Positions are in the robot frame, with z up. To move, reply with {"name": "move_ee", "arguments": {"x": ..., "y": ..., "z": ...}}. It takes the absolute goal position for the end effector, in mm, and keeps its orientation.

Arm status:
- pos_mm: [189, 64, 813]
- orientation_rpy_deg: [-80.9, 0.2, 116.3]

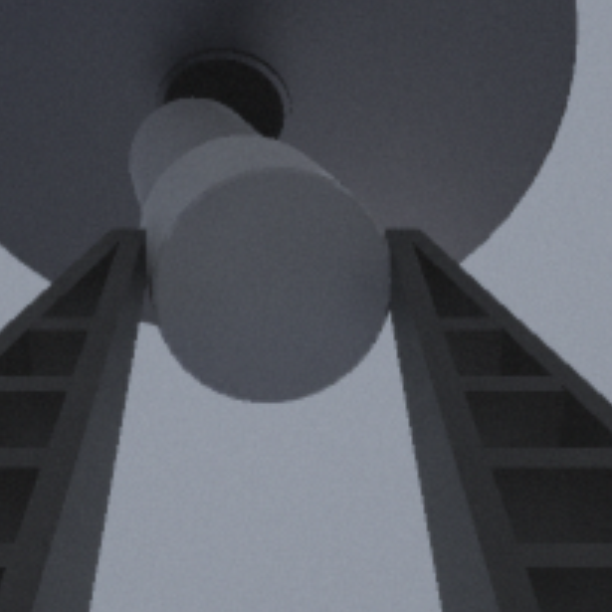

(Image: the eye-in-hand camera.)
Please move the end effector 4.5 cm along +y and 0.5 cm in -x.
{"name": "move_ee", "arguments": {"x": 184, "y": 109, "z": 813}}
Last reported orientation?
[-80.9, 0.2, 116.3]
